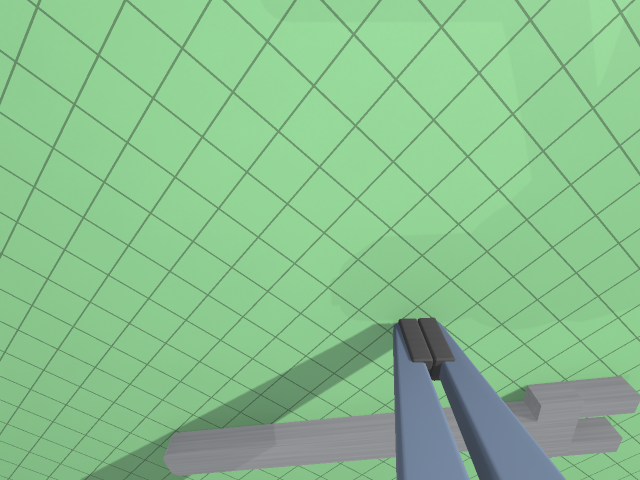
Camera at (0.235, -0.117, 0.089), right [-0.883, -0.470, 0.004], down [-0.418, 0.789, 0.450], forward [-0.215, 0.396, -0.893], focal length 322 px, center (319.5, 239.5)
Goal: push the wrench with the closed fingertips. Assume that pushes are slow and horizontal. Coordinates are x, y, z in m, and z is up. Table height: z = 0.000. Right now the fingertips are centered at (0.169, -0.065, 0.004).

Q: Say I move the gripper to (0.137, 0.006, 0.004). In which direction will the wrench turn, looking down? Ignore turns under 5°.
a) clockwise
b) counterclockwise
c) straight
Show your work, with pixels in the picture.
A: The push goes from (415, 327) to (382, 459).
In the picture, it goes mostly down.
The center of mass is at (406, 433).
The push's line passes left of the center of mass.
Pushing down, left of the center of mass, turns it counterclockwise.
Answer: b

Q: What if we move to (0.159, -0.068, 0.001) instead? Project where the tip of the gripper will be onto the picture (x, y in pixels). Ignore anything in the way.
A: (441, 325)
